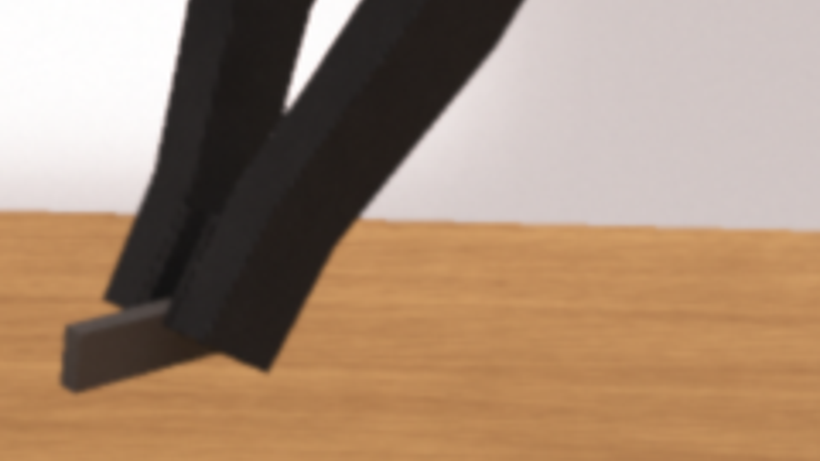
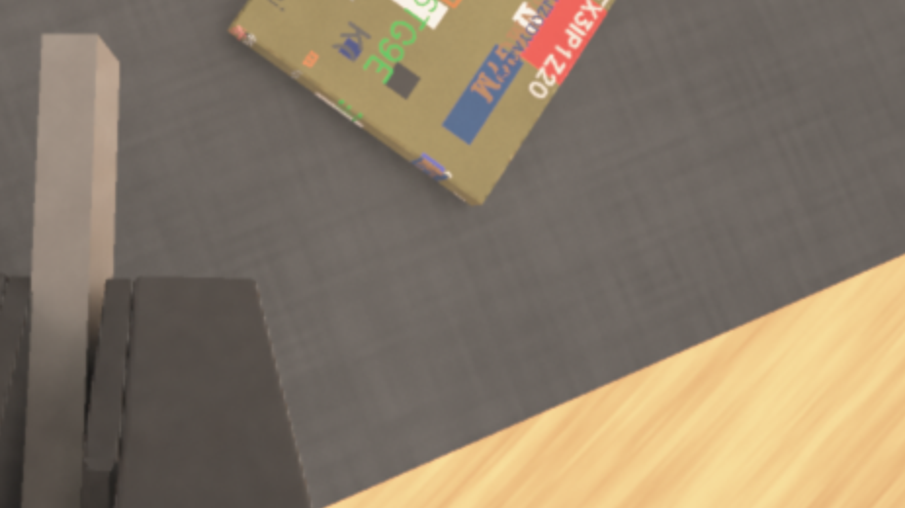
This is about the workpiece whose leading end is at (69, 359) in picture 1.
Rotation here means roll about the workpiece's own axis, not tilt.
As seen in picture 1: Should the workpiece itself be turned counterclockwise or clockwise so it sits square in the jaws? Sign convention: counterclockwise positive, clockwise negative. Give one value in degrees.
6
